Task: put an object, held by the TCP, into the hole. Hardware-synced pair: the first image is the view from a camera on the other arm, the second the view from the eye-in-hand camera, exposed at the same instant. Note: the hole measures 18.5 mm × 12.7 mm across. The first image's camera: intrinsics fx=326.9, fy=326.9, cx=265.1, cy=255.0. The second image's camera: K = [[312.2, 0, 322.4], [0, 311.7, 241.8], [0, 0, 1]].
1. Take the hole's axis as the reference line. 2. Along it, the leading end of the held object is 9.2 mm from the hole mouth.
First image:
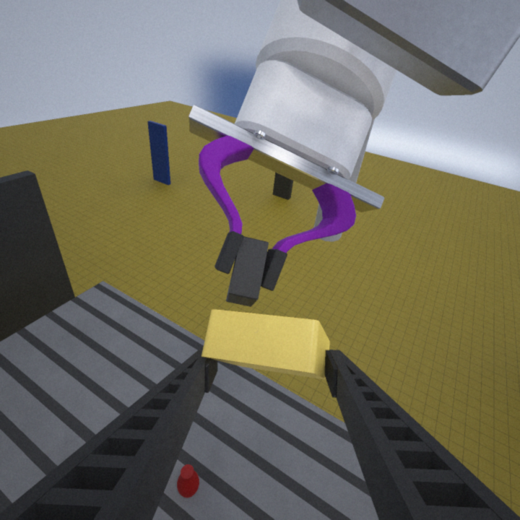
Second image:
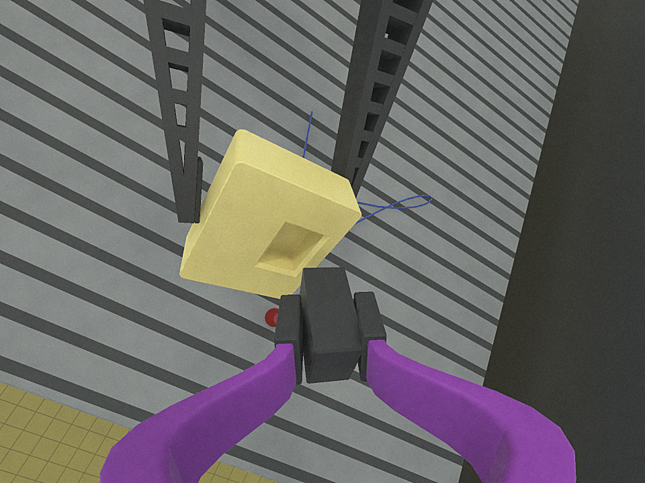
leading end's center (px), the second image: (319, 285)
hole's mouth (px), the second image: (291, 251)
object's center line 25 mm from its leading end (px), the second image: (333, 365)
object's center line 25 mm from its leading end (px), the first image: (252, 246)
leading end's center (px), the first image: (240, 301)
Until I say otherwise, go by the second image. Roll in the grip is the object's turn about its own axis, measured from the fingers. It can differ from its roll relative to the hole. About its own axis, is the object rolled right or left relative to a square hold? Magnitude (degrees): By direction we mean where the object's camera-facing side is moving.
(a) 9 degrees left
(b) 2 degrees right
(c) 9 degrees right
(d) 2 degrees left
c
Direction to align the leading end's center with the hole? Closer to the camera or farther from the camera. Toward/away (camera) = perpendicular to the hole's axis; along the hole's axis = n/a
closer
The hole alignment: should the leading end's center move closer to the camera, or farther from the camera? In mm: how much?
closer, 6.9 mm
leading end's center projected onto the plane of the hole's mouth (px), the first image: (236, 322)
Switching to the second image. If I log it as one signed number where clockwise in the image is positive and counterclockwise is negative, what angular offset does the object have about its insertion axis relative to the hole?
-25°
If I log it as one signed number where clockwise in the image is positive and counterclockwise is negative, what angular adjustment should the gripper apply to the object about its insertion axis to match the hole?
25°
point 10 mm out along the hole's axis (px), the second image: (294, 277)
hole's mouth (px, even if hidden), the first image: (258, 324)
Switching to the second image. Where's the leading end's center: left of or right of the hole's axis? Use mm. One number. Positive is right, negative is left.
7.0
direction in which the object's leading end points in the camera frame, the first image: [-0.17, 0.93, -0.34]
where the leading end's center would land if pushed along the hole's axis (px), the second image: (315, 262)
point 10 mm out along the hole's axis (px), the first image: (262, 300)
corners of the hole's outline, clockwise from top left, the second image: (287, 225), (324, 238), (294, 274), (259, 264)
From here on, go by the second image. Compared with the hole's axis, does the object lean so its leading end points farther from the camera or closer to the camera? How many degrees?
farther, 1 degree
